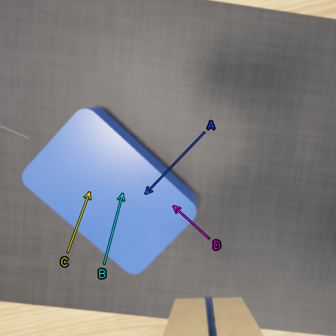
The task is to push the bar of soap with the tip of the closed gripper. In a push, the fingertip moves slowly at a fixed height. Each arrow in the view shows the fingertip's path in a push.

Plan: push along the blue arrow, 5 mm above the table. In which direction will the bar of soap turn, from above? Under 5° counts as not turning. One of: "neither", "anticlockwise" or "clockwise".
clockwise
